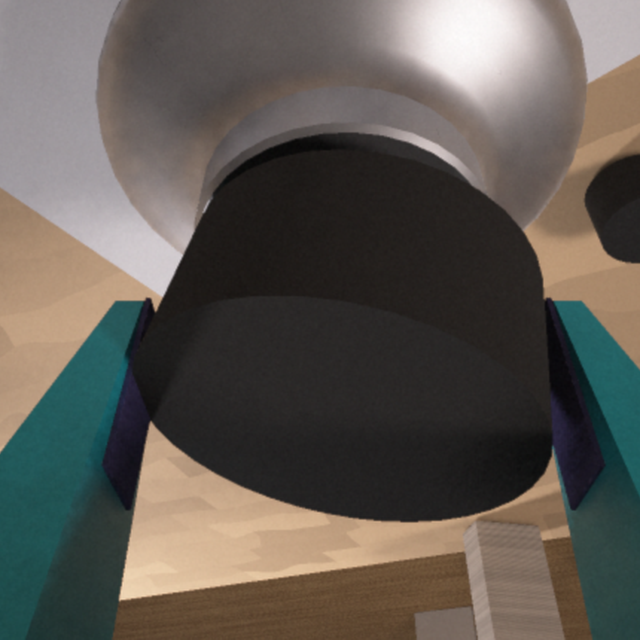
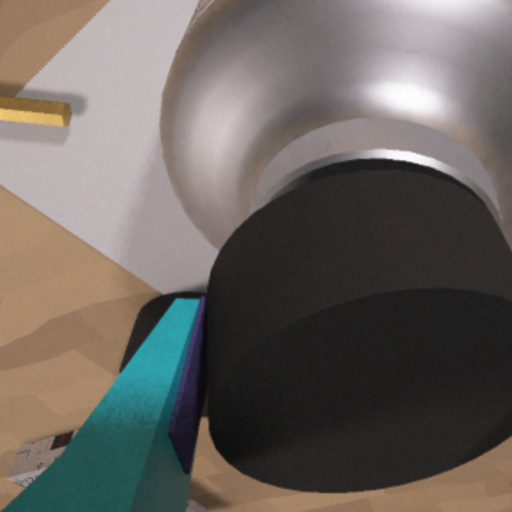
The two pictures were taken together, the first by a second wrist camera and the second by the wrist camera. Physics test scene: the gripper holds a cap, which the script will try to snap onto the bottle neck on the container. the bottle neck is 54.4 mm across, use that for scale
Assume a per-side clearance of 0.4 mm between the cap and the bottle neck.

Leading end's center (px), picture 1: [361, 288]
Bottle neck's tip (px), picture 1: [343, 250]
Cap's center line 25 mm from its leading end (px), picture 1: [335, 417]
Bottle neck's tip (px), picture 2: [374, 259]
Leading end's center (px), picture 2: [359, 290]
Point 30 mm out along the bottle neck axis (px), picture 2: [375, 381]
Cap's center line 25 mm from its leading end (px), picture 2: [385, 397]
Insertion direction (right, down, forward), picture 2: [0.02, -0.71, 0.71]
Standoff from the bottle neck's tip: 9 mm
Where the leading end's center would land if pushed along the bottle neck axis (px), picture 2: [359, 258]
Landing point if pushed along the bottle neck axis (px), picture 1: [359, 251]
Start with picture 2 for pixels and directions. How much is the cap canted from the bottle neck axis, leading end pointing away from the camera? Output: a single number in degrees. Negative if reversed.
0
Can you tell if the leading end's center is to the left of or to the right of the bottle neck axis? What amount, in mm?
Left, 3 mm
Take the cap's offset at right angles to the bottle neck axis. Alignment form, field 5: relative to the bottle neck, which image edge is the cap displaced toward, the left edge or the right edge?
Left edge
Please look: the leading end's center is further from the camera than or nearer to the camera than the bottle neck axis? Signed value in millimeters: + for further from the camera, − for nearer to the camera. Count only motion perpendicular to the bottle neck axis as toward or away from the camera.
0
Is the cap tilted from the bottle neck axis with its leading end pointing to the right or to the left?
Left
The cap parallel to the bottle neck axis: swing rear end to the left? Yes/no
Yes
